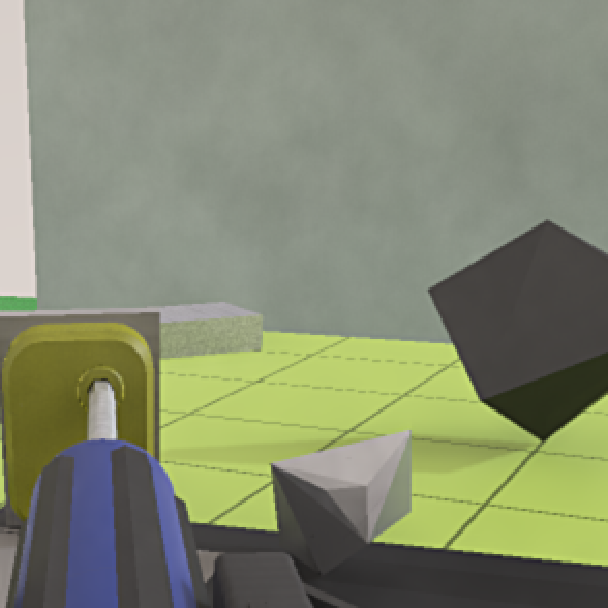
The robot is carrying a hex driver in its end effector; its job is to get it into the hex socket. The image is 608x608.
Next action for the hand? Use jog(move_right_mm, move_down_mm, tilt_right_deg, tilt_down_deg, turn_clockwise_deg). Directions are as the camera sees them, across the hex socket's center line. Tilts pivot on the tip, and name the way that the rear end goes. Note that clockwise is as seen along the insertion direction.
jog(-0.2, 0.2, 0, 0, 0)
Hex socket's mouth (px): (100, 391)
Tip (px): (101, 392)
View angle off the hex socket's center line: 12°
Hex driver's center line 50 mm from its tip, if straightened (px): (102, 453)
